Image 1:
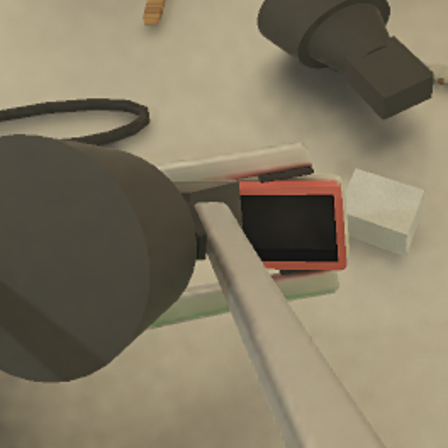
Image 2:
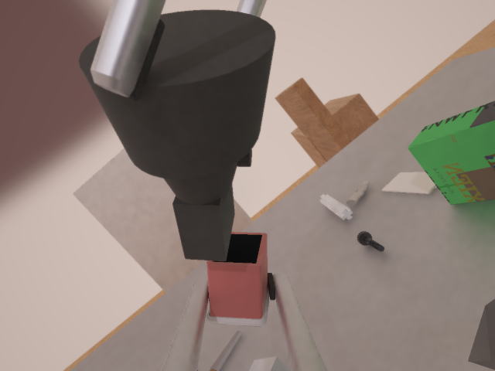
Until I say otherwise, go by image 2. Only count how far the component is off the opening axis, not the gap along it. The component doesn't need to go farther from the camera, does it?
Yes, it does.
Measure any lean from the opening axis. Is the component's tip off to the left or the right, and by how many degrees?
The right, 3°
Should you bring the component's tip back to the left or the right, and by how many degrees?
The left, 3°
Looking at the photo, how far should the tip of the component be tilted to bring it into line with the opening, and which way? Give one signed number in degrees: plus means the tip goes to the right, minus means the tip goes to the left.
-3°
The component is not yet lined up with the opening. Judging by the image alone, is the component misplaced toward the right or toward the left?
Toward the left
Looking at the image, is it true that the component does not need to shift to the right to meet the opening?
No
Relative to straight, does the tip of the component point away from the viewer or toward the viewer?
away
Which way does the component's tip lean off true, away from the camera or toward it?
Away
